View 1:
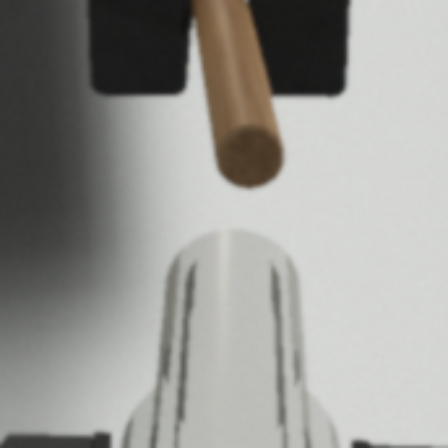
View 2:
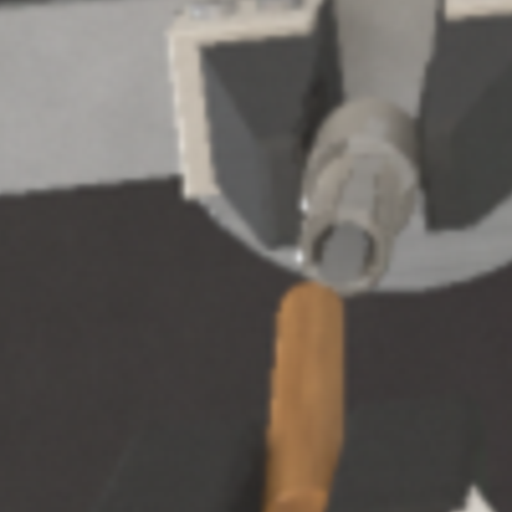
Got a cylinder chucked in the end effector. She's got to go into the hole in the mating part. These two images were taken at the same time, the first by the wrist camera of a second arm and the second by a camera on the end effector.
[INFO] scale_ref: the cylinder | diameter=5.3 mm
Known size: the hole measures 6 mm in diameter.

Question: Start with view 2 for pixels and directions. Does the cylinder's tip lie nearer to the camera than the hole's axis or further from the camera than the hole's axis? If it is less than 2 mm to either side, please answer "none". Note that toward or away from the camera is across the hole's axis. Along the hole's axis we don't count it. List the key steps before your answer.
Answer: View 2: leading end at (312, 312), hole at (344, 253)
View 1: leading end at (250, 158), hole at (232, 287)
Let g be the gap along the axis, d the offset away from view 2's camera, and s the offset to the right in view 2
s ≈ -1.4 mm
In view 2 it looks 5.3 mm out along the axis: 0.31 g + 0.95 d + 0.01 s = 5.3
In view 1 it looks 9.5 mm out along the axis: 0.46 g - 0.83 d - 0.31 s = 9.5
Solving: g = 18.8 mm, d = -0.5 mm
So: none
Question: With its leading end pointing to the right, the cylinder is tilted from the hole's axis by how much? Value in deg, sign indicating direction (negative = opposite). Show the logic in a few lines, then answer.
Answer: Leading end at (312, 312)
30 mm back along its center line: (306, 446)
If it were straight, that would be at (273, 451)
The difference has a component of 30.0 px to the right
At about 14.13 px/mm, that's 30.0 / 14.13 = 2.1 mm
Its back end leans asin(2.1 / 30) = 4° that way, so its leading end points to the left
So: -4
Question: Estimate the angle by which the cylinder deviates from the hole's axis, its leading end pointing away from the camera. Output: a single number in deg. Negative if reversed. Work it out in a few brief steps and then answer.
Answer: If it were straight, the cylinder would be seen about 19° from end-on
It's seen about 18° from end-on
Its back end leans 19 - 18 = 1° nearer to the camera, so its leading end points further from the camera
So: 1
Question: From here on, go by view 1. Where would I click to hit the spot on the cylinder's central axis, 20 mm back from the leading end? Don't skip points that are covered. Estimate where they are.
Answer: (231, 67)
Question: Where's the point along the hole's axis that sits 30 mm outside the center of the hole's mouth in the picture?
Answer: (235, 115)
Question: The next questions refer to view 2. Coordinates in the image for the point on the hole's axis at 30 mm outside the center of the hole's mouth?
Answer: (315, 368)
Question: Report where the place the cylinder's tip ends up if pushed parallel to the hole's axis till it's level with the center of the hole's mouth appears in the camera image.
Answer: (330, 244)
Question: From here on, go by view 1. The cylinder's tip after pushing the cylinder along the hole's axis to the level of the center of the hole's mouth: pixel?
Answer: (251, 274)
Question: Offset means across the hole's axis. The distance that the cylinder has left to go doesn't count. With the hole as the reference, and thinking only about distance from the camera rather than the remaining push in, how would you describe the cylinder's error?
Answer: Closer to the camera than the target
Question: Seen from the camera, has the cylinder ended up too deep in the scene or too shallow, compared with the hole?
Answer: Too shallow
